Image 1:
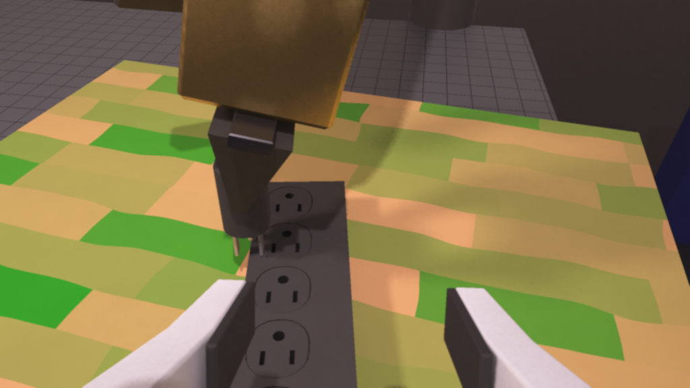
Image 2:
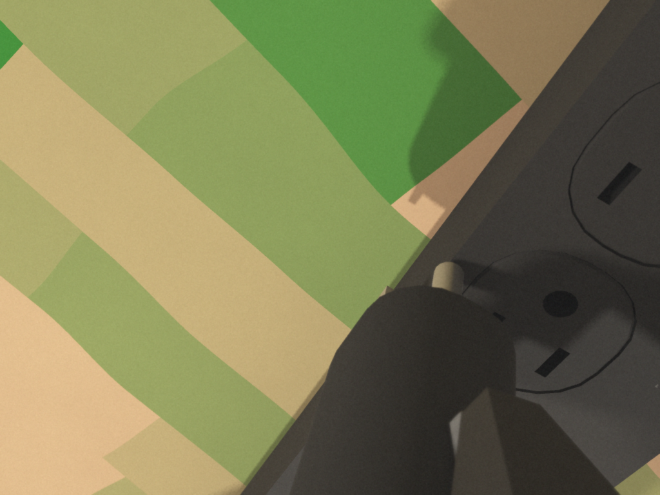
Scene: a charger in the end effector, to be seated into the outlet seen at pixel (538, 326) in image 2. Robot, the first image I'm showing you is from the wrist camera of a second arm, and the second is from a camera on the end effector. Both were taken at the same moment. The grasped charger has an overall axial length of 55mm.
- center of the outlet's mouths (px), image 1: (286, 241)
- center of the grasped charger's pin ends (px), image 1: (251, 245)
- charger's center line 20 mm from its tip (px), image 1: (247, 215)
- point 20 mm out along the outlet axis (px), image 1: (283, 213)
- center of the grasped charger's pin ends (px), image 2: (430, 296)
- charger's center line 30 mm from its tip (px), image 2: (408, 427)
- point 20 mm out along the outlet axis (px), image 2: (538, 415)
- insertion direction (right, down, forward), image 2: [0.22, -0.55, 0.80]
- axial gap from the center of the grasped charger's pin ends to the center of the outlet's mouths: 1.4 mm
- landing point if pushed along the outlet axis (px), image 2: (431, 291)
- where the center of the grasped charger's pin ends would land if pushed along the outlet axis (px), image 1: (251, 247)
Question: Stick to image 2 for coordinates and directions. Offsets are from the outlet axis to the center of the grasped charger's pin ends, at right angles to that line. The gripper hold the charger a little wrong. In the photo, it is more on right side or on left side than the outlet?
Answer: Left side
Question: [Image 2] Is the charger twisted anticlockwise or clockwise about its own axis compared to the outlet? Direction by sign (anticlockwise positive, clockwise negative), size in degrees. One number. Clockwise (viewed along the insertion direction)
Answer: -0.4
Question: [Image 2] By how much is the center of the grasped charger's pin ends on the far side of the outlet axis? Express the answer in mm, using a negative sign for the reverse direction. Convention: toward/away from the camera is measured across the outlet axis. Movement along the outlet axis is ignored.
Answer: -5.0
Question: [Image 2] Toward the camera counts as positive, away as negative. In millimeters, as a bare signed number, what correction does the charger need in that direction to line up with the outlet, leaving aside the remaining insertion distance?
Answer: -5.0
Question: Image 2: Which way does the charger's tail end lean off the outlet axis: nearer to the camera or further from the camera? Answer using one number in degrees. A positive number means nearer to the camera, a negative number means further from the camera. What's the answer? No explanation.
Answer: 2.1
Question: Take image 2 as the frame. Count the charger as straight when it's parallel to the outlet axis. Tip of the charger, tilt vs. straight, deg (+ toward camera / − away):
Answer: -2.1°
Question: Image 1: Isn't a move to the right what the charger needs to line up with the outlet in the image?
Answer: Yes
